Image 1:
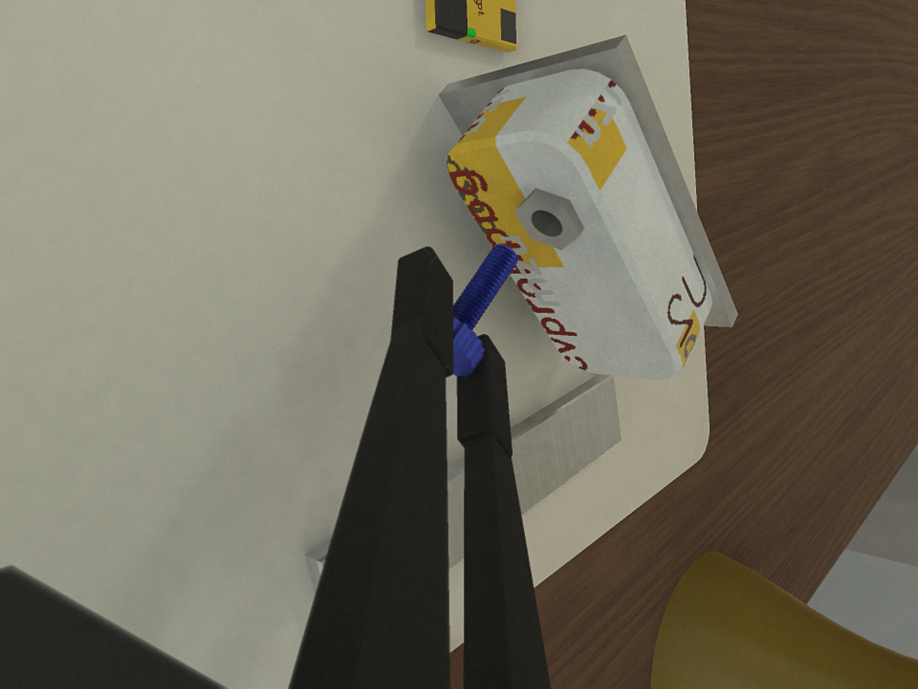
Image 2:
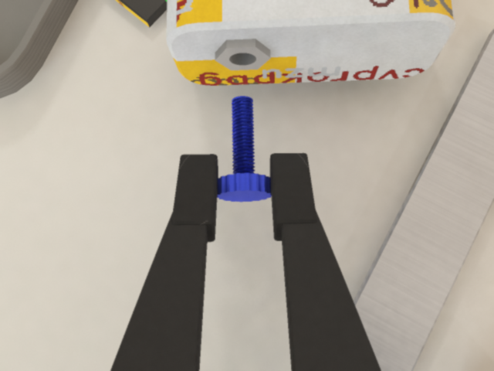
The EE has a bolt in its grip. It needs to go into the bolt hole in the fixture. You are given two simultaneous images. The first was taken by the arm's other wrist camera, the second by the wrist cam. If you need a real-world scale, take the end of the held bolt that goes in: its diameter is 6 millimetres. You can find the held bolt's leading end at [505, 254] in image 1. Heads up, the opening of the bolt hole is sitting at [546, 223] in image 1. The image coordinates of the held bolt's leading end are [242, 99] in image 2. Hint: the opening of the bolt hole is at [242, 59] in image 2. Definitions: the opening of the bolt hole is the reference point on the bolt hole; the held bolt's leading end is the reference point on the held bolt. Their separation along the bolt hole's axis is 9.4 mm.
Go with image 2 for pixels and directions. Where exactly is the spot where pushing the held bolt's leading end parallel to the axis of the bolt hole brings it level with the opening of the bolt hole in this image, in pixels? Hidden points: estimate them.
[242, 67]
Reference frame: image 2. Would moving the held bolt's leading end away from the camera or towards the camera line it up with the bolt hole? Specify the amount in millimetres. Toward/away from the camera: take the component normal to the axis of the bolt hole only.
4.8 mm towards
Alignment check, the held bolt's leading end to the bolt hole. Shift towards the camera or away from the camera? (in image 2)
towards
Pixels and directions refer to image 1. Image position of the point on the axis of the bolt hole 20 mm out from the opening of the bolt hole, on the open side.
[500, 293]
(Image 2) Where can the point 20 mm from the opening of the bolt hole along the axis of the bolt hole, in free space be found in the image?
[243, 131]
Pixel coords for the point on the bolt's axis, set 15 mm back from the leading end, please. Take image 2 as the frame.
[243, 153]
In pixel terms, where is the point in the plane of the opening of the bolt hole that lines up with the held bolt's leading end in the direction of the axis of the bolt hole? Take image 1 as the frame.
[527, 222]
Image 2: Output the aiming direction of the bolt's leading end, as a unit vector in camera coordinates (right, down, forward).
[-0.02, -0.97, 0.23]
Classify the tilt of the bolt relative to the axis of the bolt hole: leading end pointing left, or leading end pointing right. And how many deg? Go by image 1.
0 deg
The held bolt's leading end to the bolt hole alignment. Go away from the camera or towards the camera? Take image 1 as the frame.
towards
